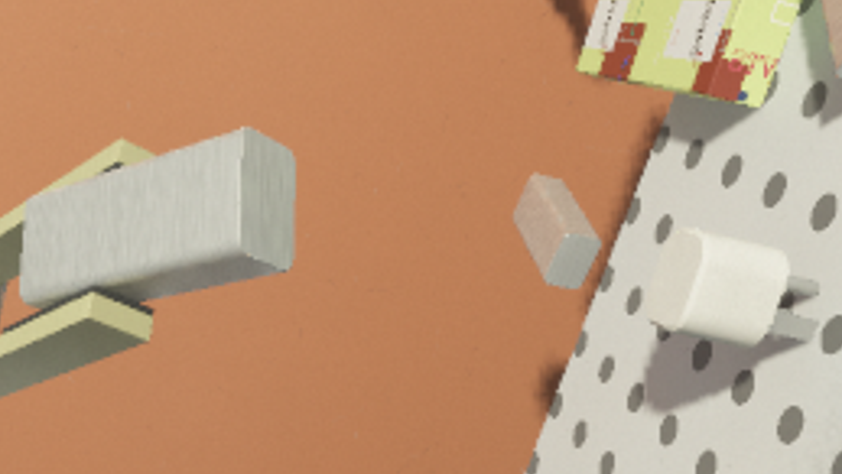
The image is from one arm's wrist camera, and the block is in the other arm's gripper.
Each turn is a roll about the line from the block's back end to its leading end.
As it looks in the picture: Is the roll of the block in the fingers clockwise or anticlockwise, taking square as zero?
Anticlockwise
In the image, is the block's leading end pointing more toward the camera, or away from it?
Toward
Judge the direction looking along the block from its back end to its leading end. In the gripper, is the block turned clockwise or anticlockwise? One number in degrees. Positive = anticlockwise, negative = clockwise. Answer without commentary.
-9
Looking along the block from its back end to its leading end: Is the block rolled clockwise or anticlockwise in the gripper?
Clockwise
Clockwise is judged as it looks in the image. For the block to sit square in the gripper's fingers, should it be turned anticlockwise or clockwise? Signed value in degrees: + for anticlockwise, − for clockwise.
-9
